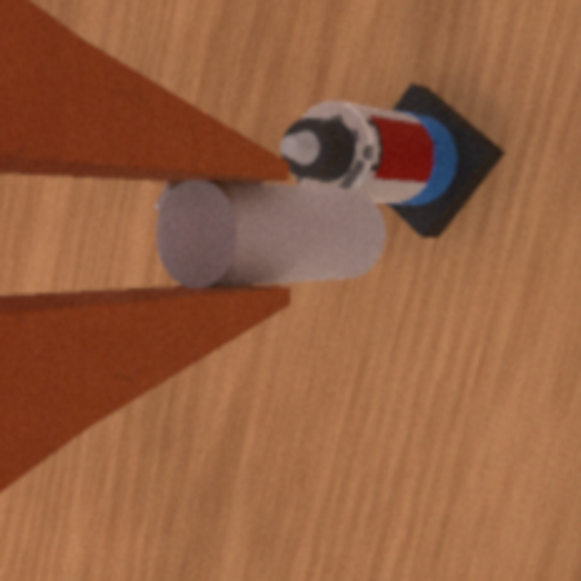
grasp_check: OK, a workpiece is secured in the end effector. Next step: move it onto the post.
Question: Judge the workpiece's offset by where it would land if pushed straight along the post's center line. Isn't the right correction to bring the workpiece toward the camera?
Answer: No
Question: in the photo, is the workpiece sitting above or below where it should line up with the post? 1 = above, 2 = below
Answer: 2
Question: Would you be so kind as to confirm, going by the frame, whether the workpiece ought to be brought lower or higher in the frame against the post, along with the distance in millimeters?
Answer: Higher, 14.2 mm
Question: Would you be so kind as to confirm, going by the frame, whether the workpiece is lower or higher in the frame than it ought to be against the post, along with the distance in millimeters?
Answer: Lower, 14.2 mm
